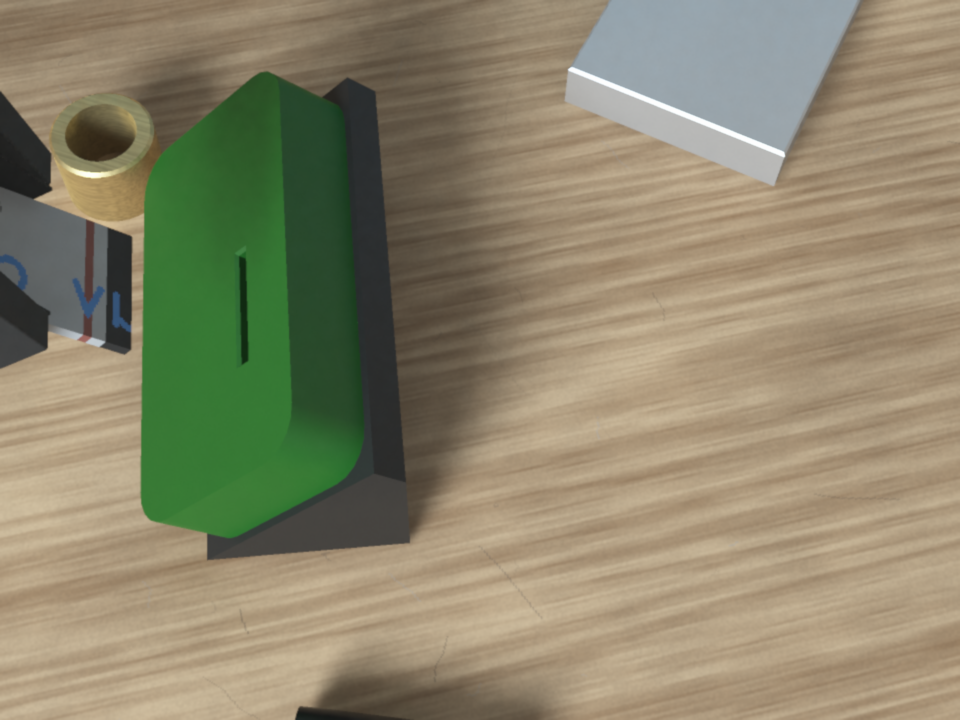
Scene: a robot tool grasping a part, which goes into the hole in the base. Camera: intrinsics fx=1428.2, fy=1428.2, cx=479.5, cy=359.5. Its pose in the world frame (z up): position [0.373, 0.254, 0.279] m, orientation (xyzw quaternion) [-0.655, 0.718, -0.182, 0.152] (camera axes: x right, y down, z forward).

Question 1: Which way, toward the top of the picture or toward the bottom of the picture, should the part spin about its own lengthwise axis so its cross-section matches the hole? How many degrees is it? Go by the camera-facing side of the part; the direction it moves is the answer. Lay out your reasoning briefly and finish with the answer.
Across its leading end, its midline runs from (128, 352) to (129, 239)
Matched to the hole, that would run from (127, 353) to (131, 238)
So it's rolled about 2° toward the top of the picture
Answer: Down, 2°

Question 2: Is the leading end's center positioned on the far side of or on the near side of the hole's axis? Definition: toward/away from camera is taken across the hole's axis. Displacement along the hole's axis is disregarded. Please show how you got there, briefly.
Leading end at (129, 294), hole at (241, 305)
Gap along the axis ≈ 25.7 mm
Pushed straight in, it lands at (246, 333)
Its miss has a component of 14.1 px to the near side
Scale that way ≈ 2.76 px/mm
Offset = 14.1 / 2.76 = 5.1 mm
Answer: Near side

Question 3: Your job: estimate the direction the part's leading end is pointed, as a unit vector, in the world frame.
[-0.01, -0.73, -0.68]

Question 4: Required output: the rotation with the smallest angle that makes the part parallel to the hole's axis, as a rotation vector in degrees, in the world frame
[0, 0, 0]

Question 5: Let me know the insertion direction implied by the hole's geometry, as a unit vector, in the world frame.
[0.00, -0.73, -0.69]

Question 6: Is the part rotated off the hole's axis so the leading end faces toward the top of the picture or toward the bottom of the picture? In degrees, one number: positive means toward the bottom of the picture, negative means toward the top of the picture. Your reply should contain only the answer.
0

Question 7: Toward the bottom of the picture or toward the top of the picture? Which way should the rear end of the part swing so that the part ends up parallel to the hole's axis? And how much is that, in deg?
0°

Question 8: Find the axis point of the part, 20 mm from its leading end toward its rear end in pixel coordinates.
(26, 259)

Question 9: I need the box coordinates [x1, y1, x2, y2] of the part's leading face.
[125, 236, 132, 355]

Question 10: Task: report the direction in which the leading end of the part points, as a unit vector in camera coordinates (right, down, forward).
[0.71, 0.27, 0.65]

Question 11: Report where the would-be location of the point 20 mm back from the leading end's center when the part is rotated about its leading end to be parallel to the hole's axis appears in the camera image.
(26, 260)
